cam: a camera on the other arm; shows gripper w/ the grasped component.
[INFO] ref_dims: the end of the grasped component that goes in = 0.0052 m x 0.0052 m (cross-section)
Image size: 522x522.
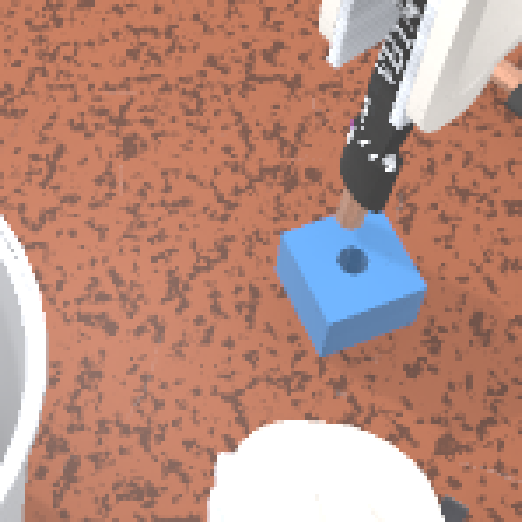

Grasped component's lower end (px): (349, 217)
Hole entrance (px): (353, 260)
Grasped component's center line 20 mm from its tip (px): (372, 157)
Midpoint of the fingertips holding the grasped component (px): (395, 74)
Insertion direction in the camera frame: [-0.01, 0.60, 0.80]
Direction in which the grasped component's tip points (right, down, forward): [-0.07, 0.60, 0.80]
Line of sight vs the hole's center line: 30°
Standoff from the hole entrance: 2 mm
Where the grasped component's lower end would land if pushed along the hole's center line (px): (347, 223)
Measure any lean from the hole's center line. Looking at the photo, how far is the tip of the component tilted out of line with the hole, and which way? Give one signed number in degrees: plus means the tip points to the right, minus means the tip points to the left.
-3°
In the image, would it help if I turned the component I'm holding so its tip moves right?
Yes
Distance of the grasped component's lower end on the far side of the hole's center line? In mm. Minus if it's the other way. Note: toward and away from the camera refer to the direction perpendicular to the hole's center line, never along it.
7
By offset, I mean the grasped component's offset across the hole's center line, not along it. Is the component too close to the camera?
No.
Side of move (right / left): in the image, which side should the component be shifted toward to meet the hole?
Right
